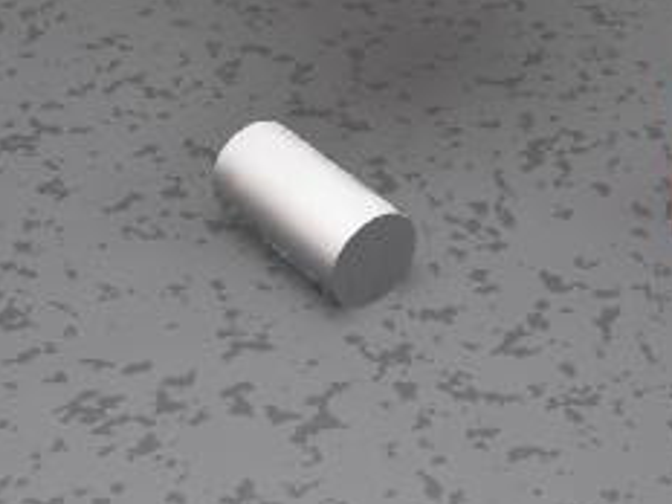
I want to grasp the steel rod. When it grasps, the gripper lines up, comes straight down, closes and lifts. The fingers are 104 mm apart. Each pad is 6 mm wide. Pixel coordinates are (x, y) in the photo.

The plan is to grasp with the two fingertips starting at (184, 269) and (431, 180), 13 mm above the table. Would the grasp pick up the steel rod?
Yes
